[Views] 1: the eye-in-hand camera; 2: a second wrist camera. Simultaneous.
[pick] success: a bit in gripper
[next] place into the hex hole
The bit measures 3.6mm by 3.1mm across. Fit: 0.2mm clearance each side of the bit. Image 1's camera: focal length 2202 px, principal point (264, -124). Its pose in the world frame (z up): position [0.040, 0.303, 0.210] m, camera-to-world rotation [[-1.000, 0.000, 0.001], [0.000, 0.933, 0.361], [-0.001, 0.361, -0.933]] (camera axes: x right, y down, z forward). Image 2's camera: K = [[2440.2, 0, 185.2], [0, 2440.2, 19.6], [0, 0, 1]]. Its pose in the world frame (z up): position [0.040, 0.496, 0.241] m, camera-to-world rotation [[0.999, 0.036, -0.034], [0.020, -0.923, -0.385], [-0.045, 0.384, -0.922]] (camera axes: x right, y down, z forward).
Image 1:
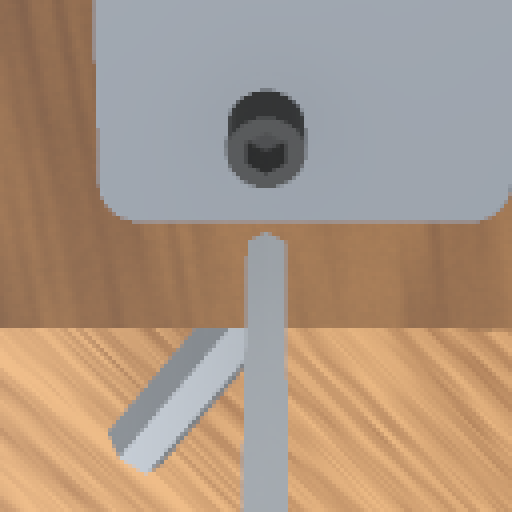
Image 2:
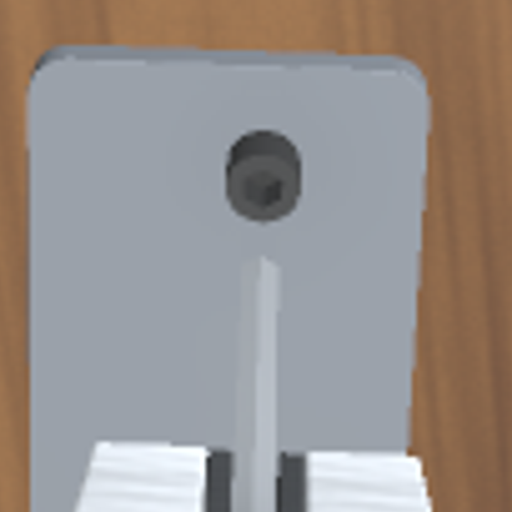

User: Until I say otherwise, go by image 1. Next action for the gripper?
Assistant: It's lined up and straight, so push it straight in.
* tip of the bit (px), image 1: (266, 249)
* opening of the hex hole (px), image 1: (266, 153)
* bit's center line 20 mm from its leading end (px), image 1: (265, 393)
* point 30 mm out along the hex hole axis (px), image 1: (266, 345)
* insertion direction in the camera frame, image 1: [0.00, -0.36, 0.93]
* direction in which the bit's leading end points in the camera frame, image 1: [0.00, -0.36, 0.93]
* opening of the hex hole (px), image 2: (263, 188)
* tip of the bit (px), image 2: (259, 273)
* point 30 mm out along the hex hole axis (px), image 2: (257, 354)
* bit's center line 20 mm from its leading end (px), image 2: (256, 395)
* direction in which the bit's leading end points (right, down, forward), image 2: [0.04, -0.38, 0.92]
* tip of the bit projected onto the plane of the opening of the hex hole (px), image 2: (262, 188)
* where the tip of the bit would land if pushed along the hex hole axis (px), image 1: (266, 153)
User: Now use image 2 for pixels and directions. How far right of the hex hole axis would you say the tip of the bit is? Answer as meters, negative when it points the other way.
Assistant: 0.000
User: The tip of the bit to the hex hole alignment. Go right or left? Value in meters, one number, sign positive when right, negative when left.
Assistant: 0.000
